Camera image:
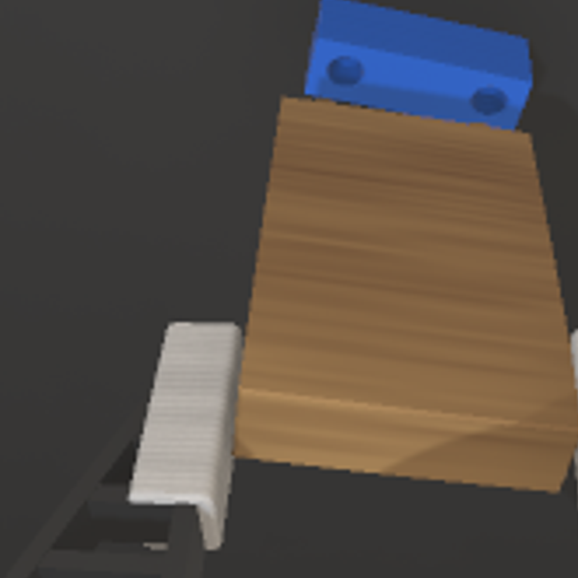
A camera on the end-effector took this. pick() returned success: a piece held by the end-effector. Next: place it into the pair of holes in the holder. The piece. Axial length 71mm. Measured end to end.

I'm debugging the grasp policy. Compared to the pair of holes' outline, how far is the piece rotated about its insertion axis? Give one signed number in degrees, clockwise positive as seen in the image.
-4°
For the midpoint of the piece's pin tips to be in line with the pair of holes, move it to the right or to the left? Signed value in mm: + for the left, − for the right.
-2.8
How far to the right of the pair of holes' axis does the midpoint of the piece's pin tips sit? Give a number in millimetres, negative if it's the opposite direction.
-2.8
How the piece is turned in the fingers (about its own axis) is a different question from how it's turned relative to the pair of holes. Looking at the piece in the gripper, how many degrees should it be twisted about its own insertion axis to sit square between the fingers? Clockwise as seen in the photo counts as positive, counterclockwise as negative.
-10°
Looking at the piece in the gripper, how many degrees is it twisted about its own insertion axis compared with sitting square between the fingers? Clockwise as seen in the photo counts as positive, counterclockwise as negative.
10°
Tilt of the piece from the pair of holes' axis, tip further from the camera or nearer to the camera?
Further
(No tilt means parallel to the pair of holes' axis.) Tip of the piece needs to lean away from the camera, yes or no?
No
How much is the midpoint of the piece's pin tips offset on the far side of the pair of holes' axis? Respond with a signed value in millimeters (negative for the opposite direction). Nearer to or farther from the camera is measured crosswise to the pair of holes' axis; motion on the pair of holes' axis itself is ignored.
-0.7
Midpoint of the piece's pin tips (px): (400,122)
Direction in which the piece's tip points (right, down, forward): [-0.01, -0.63, 0.77]
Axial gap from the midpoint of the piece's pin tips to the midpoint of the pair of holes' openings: 10.6 mm
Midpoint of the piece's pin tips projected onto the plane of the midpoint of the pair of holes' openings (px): (401,84)
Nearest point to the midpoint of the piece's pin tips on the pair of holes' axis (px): (417,126)
